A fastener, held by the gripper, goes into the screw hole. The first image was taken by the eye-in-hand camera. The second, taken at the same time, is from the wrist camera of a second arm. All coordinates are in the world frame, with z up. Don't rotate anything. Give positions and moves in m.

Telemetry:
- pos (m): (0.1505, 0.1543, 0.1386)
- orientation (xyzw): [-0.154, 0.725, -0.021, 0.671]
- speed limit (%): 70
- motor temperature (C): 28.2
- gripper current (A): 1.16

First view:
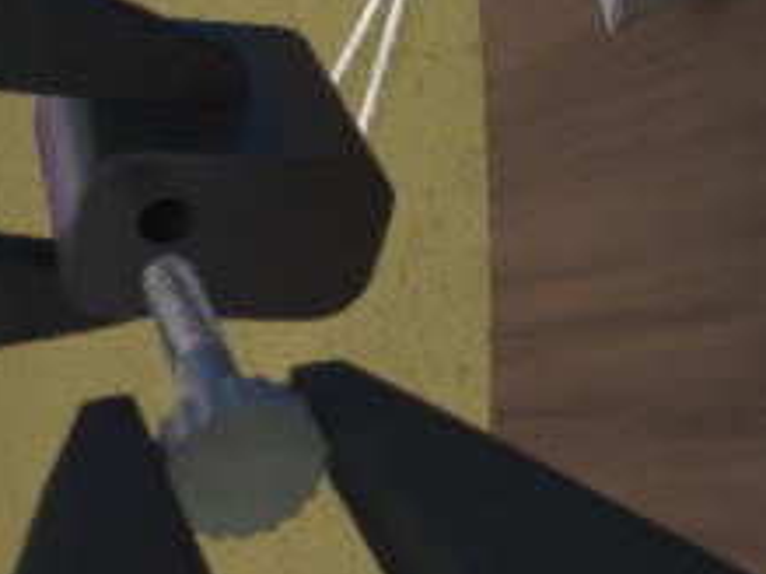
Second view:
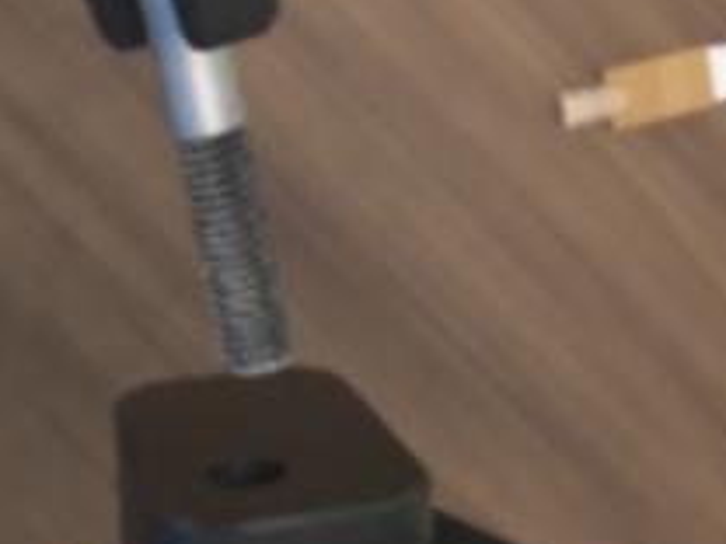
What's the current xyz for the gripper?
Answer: (0.1505, 0.1543, 0.1386)
